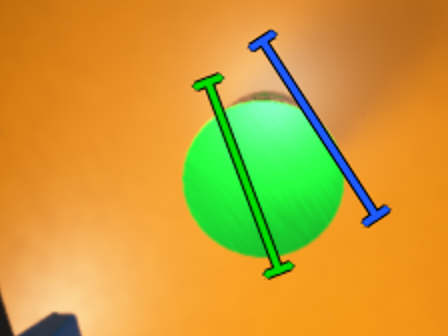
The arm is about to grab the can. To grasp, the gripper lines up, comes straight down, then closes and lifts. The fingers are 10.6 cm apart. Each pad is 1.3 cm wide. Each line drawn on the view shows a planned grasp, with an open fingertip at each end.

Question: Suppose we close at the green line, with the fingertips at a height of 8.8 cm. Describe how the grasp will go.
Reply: It's held firmly, and lifts cleanly.
